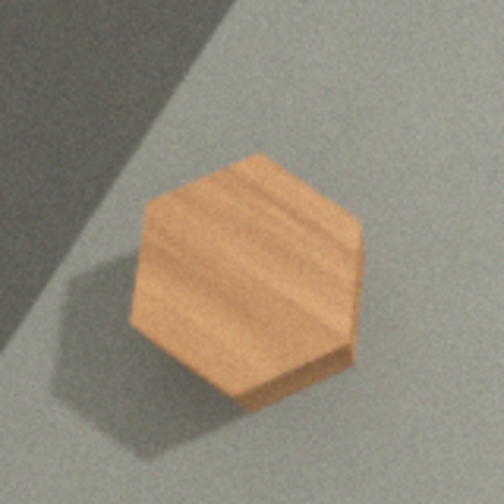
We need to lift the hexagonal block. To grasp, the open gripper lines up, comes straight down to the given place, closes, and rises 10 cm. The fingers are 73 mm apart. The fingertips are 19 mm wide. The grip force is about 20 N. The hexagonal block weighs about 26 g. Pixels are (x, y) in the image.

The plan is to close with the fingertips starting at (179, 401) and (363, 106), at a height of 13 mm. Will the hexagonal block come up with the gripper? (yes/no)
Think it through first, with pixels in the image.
Way in: clear.
The fingers overlap it by 16 mm from their tips.
Width at the pads: 41 mm
Once gripped, the pads press on it head-on.
Weight: about 26 g
Center of mass: (255, 288), 1 mm horizontally from the middle of where it's gripped
The pads can hold that.
Answer: yes
